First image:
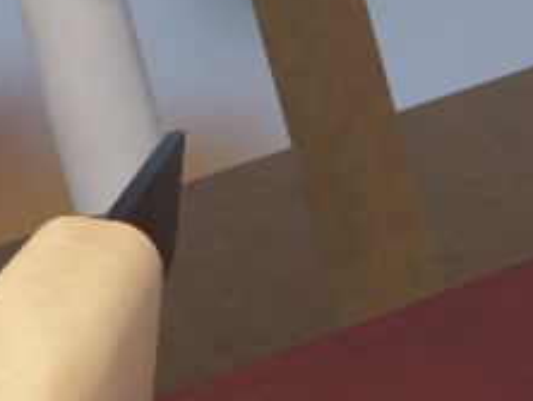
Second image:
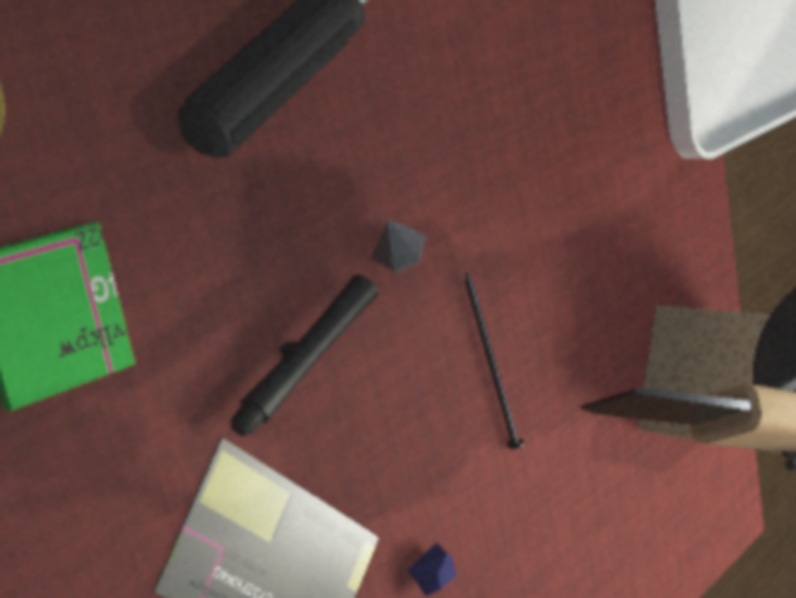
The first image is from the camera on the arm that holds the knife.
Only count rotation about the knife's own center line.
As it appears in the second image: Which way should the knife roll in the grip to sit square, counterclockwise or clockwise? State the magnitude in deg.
Clockwise, 4 deg
